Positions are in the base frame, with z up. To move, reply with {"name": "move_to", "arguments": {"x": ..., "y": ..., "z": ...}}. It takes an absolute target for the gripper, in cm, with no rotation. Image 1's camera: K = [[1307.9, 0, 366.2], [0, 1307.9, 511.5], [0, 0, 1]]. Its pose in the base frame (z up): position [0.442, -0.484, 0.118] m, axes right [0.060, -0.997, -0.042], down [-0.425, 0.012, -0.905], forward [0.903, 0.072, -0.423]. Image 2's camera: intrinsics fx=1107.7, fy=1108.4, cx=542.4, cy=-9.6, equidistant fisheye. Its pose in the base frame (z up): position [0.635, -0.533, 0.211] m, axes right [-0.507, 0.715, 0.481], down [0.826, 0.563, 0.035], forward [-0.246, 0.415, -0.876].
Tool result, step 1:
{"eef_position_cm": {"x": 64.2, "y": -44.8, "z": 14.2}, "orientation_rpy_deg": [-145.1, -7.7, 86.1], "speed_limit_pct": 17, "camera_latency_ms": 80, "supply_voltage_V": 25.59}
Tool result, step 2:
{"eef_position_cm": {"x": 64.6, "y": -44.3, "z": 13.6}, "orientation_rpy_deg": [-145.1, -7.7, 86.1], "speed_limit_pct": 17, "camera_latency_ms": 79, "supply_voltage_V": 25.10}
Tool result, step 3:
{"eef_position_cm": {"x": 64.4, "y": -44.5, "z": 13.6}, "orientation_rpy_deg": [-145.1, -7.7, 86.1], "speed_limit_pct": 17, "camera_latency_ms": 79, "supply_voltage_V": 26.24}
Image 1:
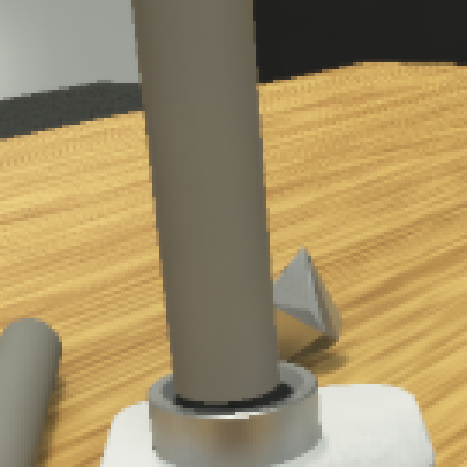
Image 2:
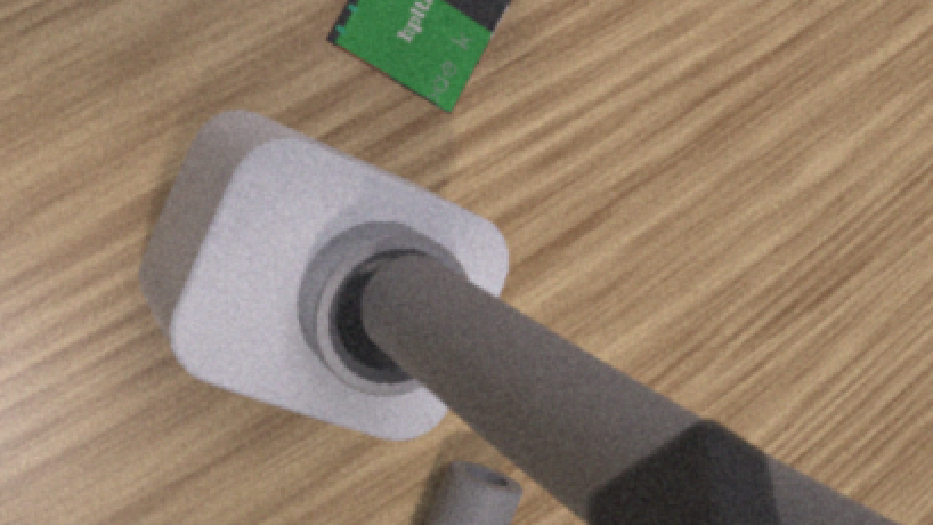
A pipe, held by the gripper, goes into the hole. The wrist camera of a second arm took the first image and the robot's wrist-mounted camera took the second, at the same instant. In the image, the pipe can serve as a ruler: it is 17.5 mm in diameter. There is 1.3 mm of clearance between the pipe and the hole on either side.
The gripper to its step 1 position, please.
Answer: {"name": "move_to", "arguments": {"x": 64.2, "y": -44.8, "z": 14.2}}
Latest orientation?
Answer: [-145.1, -7.7, 86.1]
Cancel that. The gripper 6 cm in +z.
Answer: {"name": "move_to", "arguments": {"x": 64.4, "y": -44.5, "z": 19.6}}
